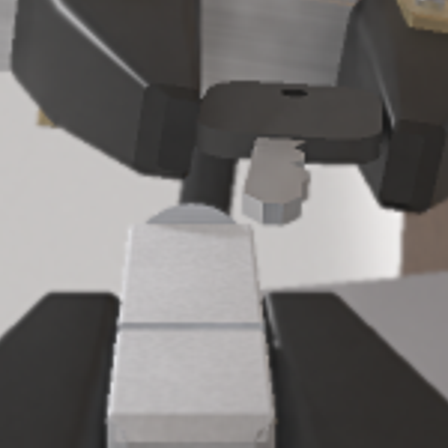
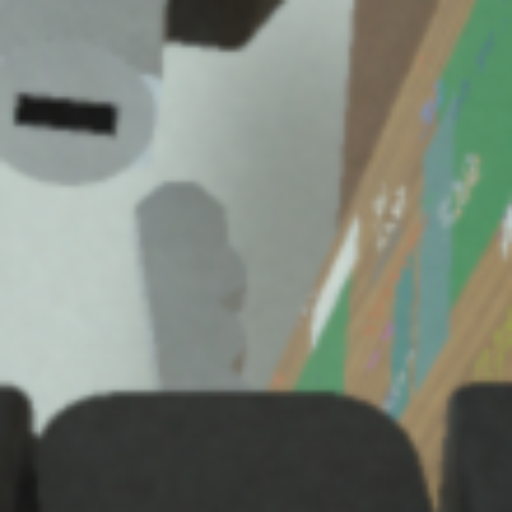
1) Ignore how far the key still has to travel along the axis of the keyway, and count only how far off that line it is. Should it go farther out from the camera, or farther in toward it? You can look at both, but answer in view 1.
Farther out from the camera, 3.7 mm.

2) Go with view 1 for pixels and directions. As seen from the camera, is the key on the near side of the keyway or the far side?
near

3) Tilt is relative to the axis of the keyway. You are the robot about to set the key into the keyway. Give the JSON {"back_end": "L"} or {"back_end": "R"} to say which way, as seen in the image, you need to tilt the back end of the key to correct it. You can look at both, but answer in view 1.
{"back_end": "L"}

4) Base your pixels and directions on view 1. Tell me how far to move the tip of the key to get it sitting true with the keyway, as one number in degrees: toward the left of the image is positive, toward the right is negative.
-7°

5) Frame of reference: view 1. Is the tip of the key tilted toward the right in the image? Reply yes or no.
no

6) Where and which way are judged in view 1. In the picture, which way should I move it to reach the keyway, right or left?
left

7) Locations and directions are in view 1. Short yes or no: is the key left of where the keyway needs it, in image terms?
No
